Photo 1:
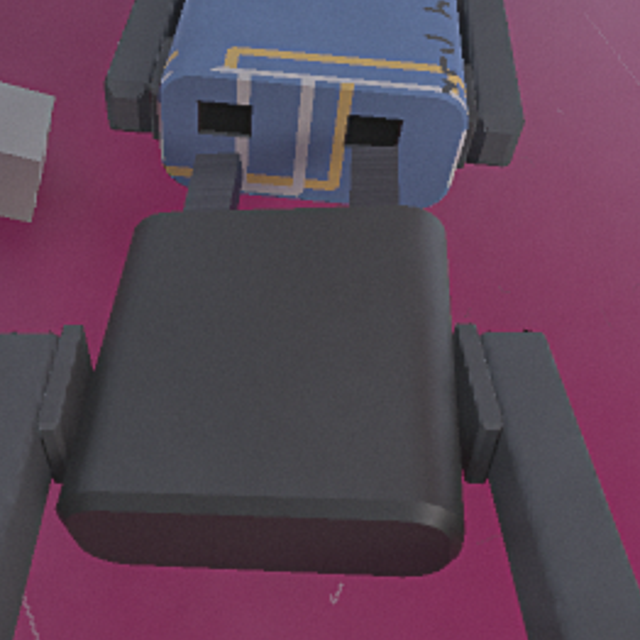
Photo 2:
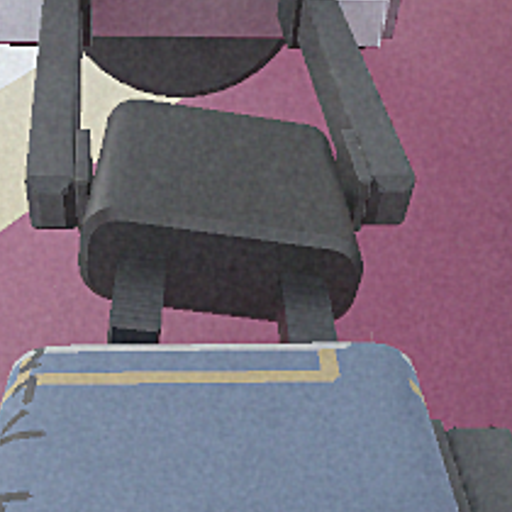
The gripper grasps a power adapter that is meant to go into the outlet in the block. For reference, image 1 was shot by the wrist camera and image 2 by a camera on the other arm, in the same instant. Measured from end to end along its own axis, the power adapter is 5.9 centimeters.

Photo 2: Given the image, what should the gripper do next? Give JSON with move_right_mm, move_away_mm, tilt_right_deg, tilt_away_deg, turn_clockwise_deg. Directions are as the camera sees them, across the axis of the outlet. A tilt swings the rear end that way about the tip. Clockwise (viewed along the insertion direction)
{"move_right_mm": 0.2, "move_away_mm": 0.3, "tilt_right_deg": 0, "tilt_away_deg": 0, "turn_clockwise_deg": 9}
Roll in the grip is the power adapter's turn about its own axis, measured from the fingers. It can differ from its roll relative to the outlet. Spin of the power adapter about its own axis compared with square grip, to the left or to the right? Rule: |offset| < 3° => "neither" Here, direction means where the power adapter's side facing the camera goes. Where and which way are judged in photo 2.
Right
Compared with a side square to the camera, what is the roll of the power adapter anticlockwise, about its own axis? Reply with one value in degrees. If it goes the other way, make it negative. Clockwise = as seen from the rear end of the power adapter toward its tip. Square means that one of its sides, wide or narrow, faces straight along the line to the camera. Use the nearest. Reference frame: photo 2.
+11
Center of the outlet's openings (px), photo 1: (298, 126)
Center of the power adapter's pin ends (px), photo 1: (296, 159)
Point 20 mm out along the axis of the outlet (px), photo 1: (288, 218)
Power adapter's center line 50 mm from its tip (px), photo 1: (262, 466)
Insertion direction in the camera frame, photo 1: [0.10, -0.79, 0.61]
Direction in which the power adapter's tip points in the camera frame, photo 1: [0.10, -0.79, 0.61]
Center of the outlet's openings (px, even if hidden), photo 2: (226, 394)
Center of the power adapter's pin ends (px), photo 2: (223, 350)
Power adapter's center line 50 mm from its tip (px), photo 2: (218, 172)
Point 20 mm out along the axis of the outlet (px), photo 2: (223, 298)
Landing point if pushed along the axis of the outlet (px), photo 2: (224, 392)
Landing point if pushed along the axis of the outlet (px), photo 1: (300, 125)
